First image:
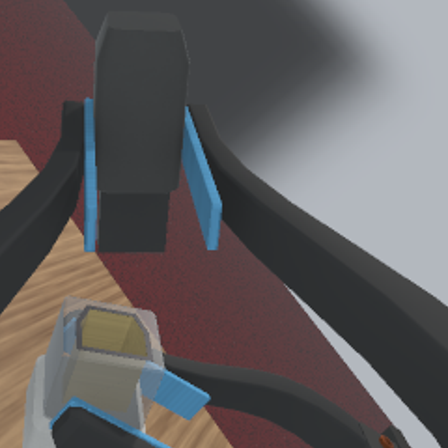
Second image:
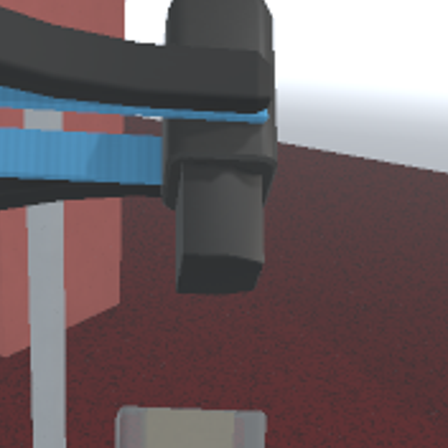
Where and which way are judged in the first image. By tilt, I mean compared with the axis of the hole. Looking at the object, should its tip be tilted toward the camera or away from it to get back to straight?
toward
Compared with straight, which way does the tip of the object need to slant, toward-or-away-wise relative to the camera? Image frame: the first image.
Toward the camera
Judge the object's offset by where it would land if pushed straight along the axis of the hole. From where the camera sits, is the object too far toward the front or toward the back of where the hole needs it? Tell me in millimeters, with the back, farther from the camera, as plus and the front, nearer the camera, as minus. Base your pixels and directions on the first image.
+3.5 mm
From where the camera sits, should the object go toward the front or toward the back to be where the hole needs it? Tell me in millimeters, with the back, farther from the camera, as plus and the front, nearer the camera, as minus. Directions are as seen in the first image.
-3.5 mm
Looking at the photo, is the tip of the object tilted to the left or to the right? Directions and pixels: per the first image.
To the right.
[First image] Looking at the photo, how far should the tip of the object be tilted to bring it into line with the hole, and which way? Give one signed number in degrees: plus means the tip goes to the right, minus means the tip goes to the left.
-14°
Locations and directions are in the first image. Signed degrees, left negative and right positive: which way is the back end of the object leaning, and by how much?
-14°
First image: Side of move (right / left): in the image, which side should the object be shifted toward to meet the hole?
Right
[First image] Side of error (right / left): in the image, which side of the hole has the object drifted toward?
Left
